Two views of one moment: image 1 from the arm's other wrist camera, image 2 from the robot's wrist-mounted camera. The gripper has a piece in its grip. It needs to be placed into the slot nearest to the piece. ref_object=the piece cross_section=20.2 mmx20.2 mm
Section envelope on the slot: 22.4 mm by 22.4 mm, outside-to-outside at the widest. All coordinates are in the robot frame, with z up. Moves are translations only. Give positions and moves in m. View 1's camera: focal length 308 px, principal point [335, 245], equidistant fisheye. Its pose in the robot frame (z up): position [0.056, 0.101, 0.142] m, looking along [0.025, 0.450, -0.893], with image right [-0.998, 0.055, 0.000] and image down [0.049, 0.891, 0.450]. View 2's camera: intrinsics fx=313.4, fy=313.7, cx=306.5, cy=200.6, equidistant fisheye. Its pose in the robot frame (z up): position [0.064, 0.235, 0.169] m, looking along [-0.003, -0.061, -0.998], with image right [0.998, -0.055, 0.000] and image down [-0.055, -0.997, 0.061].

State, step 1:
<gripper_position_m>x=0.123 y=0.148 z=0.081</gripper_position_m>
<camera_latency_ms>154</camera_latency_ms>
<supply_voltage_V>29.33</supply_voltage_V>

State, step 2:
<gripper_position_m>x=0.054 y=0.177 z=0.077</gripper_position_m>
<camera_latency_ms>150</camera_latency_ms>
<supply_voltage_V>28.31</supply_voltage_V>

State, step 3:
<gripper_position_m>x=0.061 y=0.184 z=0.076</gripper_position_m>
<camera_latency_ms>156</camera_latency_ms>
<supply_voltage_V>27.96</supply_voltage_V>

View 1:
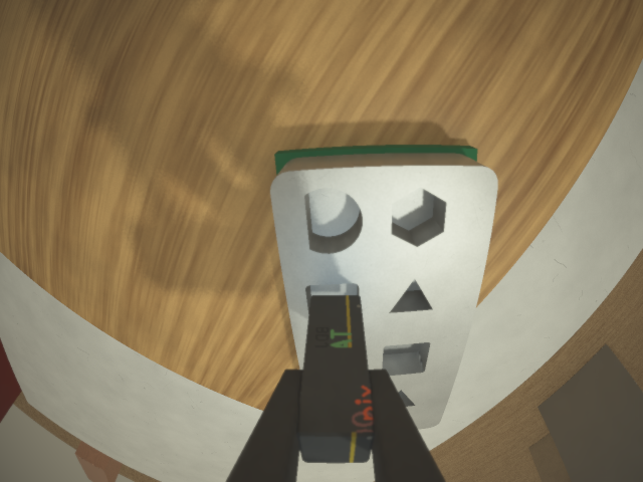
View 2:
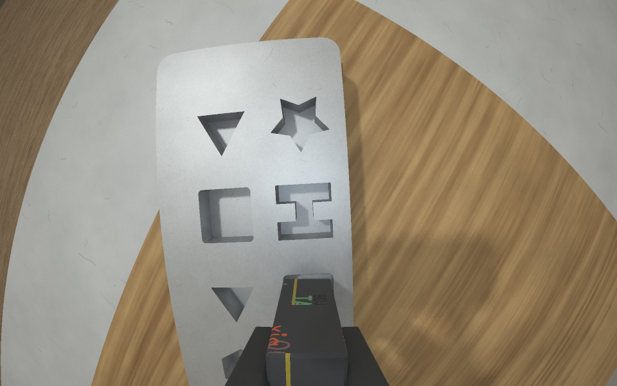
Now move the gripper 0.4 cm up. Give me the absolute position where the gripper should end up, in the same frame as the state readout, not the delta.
x=0.061 y=0.184 z=0.080
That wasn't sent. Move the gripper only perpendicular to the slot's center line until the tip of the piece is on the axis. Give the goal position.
x=0.062 y=0.183 z=0.076
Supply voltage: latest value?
27.96 V
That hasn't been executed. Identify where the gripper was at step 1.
x=0.123 y=0.148 z=0.081
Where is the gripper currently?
x=0.061 y=0.184 z=0.076
